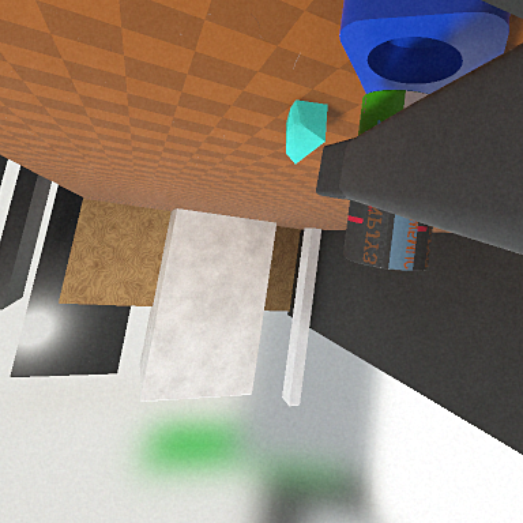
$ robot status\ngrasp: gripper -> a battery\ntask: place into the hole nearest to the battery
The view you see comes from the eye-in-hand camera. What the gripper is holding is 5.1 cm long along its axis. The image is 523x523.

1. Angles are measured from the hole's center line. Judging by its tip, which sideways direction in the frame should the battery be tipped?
Left
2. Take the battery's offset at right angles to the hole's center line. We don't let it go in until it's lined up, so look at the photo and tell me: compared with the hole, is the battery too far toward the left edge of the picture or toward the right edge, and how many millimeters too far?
Toward the left edge, 1.8 mm
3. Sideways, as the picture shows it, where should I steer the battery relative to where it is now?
Further right
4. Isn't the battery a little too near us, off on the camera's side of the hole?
No
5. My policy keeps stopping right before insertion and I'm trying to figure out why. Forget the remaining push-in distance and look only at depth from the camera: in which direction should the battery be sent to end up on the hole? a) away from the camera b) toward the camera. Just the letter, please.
b
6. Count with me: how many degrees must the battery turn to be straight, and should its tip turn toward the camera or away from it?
8 degrees, away from the camera.
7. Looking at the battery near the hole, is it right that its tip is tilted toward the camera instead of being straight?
Yes
